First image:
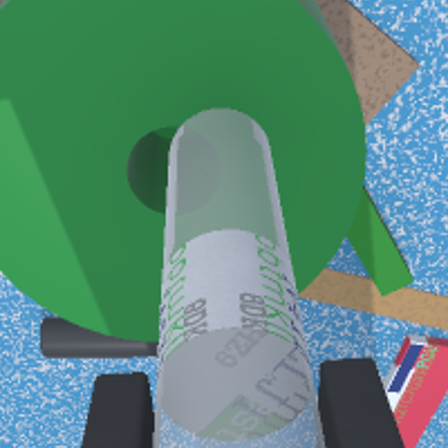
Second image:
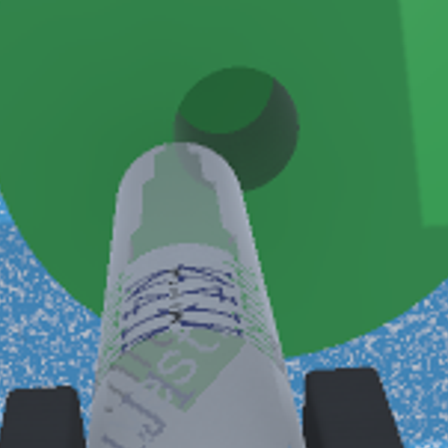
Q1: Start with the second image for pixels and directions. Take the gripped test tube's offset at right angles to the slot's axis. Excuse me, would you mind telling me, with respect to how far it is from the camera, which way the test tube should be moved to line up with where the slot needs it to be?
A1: Nearer the camera

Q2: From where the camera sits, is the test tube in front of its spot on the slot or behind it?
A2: behind

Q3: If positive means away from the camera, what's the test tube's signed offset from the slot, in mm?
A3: +8.4 mm

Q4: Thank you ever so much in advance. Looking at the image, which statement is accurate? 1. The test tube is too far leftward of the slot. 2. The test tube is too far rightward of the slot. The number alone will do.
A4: 1

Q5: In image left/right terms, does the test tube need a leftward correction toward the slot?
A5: No

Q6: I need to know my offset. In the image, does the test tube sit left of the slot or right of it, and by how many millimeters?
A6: Left of it, 13.7 mm
